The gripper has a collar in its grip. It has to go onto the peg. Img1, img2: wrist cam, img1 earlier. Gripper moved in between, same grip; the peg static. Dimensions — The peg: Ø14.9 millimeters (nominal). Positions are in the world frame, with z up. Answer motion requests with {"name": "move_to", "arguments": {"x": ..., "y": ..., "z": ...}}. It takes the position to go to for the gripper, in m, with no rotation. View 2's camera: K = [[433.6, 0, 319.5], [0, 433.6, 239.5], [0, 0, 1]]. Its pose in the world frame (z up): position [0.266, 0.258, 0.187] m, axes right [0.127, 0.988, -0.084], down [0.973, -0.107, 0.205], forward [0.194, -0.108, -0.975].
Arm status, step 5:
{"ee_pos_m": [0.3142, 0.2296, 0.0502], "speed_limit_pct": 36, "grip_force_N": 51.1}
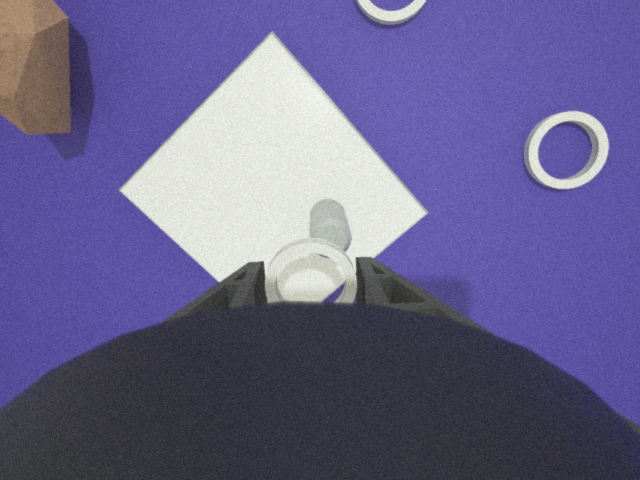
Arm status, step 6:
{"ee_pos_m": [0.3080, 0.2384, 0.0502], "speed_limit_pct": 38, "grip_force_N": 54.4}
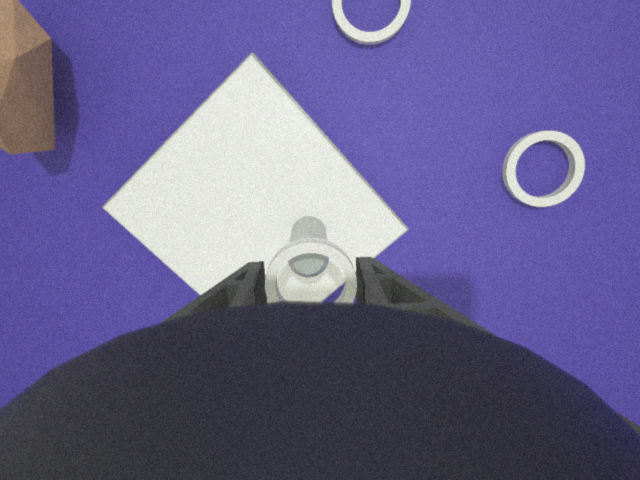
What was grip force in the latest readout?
54.4 N
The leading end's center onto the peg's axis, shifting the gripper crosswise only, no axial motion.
{"name": "move_to", "arguments": {"x": 0.3041, "y": 0.2379, "z": 0.0507}}
